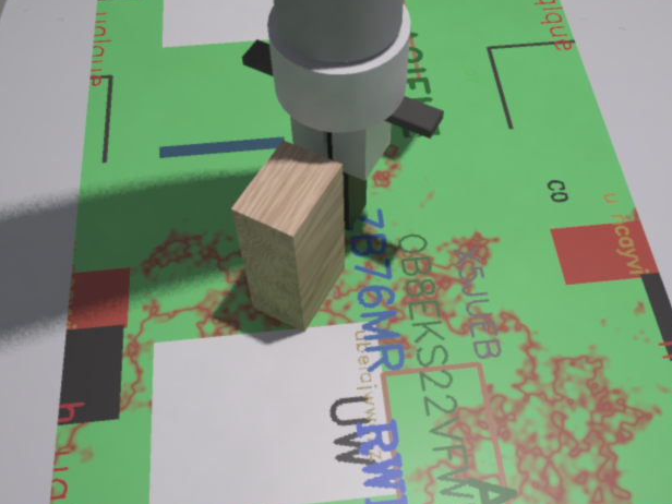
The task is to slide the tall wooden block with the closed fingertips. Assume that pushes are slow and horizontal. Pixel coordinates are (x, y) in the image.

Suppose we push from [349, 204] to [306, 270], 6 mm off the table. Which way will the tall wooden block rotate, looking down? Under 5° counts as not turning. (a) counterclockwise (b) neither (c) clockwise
b
